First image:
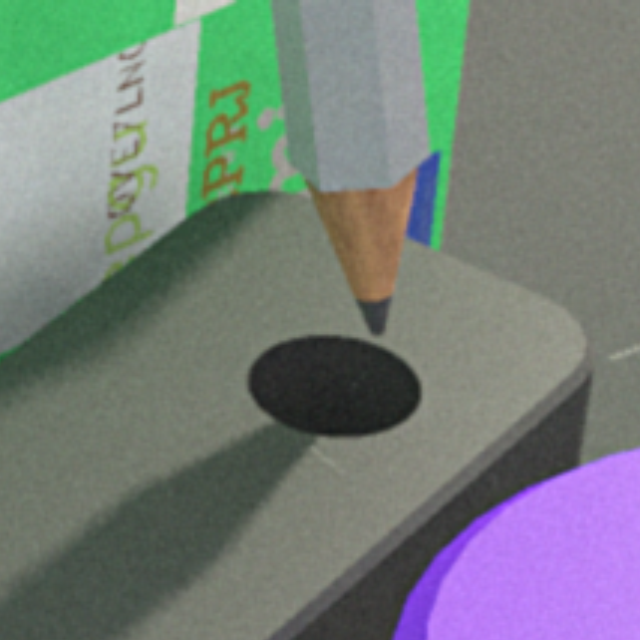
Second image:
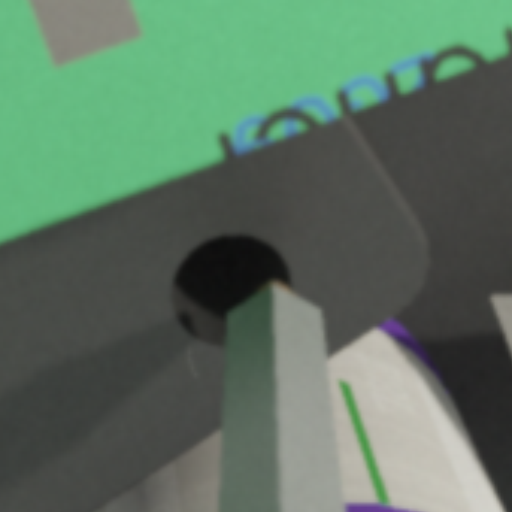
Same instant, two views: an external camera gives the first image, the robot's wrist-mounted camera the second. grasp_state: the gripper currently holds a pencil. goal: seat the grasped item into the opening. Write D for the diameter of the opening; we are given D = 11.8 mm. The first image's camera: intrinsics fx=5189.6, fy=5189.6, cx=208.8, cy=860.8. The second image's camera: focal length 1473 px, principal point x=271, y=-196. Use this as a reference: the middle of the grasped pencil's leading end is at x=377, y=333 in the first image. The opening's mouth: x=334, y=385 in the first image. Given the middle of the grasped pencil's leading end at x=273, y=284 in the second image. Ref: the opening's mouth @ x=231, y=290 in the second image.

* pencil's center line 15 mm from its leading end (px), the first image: x=356, y=134
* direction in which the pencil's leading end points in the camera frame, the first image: [0.11, 0.80, 0.59]
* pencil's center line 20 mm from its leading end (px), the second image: x=276, y=370
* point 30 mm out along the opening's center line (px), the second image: x=276, y=484
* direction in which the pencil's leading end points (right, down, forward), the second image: [-0.01, -0.03, 1.00]
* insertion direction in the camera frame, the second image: [-0.14, -0.17, 0.97]
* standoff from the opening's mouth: 2.4 mm
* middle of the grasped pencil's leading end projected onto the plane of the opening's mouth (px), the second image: x=269, y=272
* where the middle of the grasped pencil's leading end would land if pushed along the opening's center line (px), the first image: x=374, y=361

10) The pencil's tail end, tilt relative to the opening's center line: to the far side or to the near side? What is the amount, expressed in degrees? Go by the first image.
far side, 4.0°

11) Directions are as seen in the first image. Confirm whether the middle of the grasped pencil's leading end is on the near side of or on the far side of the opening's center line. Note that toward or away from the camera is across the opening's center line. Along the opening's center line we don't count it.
far side

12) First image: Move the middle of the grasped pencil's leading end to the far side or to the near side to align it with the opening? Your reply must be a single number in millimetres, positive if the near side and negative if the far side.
3.2

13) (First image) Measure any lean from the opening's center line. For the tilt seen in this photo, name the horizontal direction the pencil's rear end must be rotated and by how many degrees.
Right, 10.6°

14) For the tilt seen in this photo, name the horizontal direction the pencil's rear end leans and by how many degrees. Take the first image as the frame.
Left, 10.6°

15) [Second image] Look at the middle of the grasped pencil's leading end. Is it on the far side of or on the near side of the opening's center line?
near side

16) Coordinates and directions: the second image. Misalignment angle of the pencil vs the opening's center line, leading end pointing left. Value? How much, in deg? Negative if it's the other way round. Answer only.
-5.2
